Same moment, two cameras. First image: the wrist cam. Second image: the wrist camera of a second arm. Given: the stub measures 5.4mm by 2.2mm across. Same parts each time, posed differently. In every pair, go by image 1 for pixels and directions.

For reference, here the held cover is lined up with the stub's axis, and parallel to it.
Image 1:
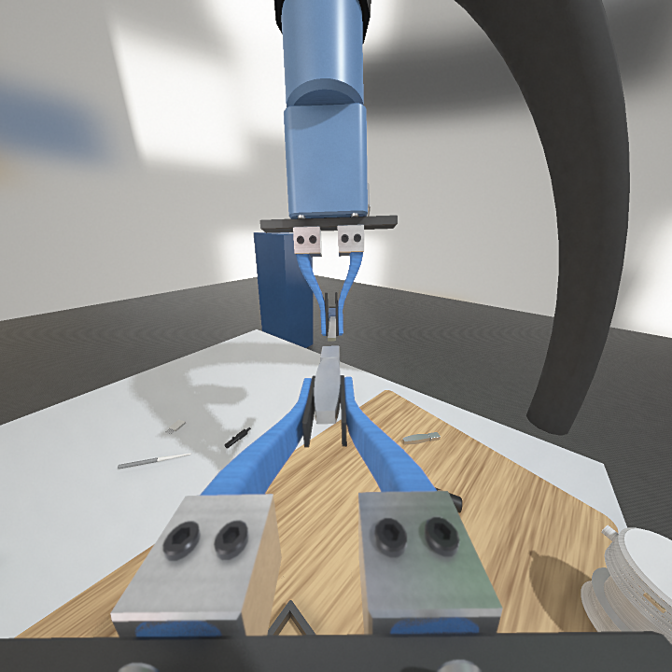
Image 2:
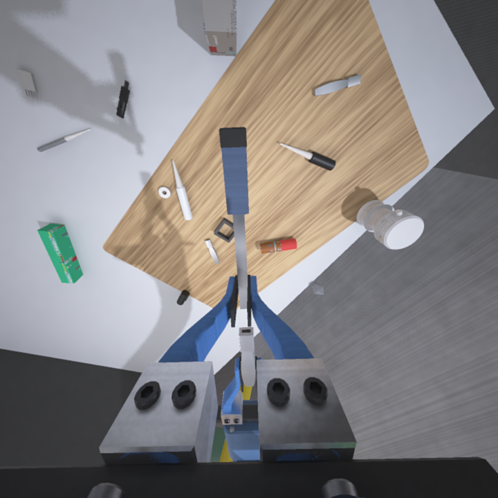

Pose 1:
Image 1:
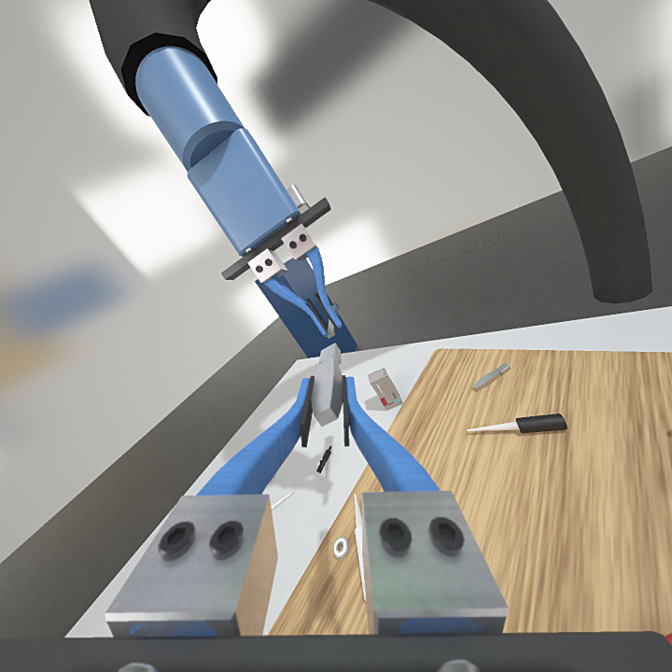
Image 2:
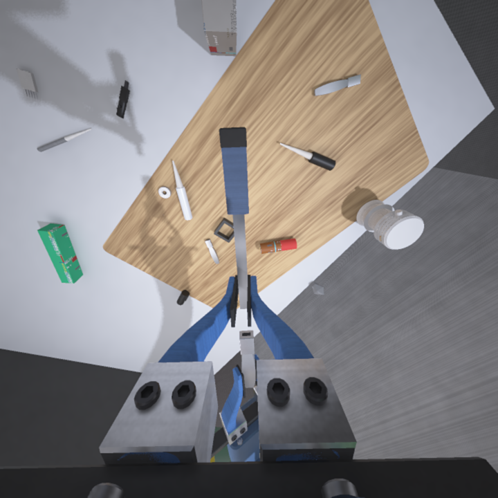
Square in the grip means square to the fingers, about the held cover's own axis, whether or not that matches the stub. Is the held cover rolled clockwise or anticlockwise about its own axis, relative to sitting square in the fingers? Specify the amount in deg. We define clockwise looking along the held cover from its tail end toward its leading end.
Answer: 29 deg anticlockwise
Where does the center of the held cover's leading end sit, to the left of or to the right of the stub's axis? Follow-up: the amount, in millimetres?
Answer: 0.7 mm right
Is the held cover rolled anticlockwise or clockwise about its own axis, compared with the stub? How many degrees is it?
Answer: 2 deg clockwise
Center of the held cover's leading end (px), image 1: (330, 351)
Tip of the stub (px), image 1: (331, 335)
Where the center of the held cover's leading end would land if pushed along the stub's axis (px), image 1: (332, 337)
